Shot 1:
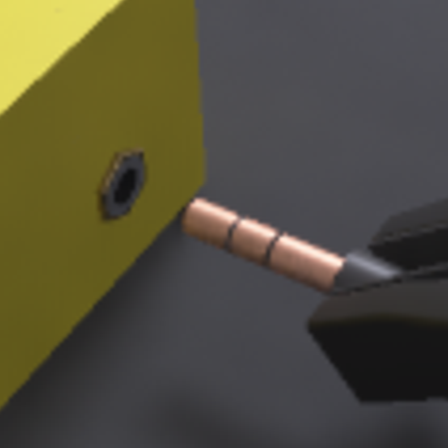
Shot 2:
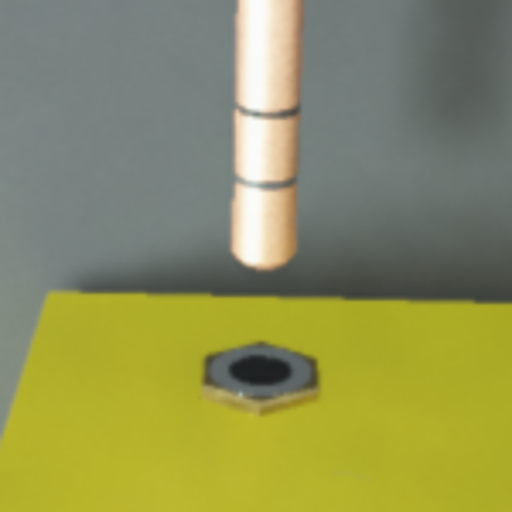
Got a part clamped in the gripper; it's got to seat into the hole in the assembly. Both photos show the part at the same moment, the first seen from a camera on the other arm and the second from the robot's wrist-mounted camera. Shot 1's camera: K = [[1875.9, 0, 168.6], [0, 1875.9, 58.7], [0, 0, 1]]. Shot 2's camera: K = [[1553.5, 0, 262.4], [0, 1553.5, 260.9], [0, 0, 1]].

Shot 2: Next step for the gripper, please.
It's lined up and straight, so guide it straight in.

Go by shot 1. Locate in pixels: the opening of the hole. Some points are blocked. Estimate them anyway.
(125, 186)

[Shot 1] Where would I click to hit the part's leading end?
(189, 215)

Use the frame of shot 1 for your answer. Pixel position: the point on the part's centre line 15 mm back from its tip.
(266, 247)

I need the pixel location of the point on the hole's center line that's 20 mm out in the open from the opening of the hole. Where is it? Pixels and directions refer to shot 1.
(224, 228)

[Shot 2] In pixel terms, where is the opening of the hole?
(260, 370)

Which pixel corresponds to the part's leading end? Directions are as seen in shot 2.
(264, 259)

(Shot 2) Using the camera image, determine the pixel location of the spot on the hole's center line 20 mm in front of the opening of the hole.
(264, 199)

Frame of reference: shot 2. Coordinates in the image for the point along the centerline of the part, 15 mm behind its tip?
(267, 123)

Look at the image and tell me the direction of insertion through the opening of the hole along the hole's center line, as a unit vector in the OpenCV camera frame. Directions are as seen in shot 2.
[-0.02, 0.91, 0.42]

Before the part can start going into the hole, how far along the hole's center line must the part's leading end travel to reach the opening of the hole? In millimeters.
13.1 mm

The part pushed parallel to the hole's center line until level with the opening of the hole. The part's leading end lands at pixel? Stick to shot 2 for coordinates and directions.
(261, 369)

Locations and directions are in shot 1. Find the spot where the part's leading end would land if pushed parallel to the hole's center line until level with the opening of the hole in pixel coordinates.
(125, 187)
